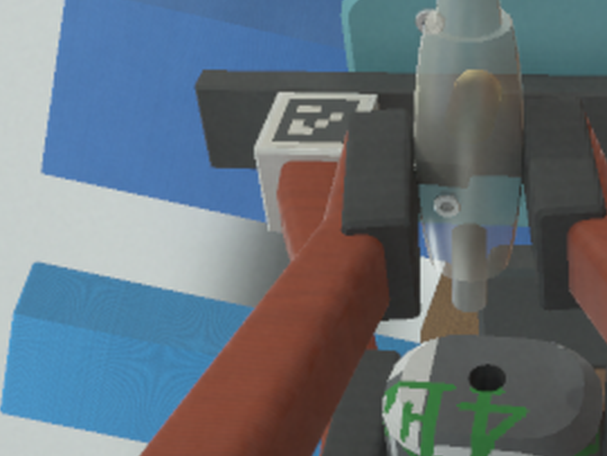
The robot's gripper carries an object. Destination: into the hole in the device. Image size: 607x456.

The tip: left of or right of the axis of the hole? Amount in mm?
Left, 1 mm
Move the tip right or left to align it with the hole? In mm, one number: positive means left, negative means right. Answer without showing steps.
-1
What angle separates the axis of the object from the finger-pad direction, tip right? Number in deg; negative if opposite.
-4
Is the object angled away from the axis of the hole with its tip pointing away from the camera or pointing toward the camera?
Toward
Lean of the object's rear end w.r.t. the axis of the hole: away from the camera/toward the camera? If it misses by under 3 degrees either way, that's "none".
none
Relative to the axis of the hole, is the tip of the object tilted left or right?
Left
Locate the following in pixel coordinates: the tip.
(469, 301)
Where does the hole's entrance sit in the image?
(487, 378)
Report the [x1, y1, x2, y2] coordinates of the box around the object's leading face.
[452, 290, 486, 313]
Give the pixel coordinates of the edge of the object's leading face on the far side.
(468, 290)
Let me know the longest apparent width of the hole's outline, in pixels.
38 px
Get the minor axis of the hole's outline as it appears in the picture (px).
28 px
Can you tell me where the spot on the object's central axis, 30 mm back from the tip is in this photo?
(468, 73)
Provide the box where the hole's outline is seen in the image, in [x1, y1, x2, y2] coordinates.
[468, 364, 506, 392]
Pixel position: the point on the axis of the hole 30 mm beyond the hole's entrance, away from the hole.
(471, 171)
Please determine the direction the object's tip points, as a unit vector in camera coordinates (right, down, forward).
[0.04, 0.90, 0.43]
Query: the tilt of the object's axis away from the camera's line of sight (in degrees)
50 degrees
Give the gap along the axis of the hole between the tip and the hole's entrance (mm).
12 mm
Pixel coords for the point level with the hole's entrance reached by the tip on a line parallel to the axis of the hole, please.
(476, 378)
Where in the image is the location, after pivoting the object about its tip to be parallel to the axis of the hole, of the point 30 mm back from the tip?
(451, 78)
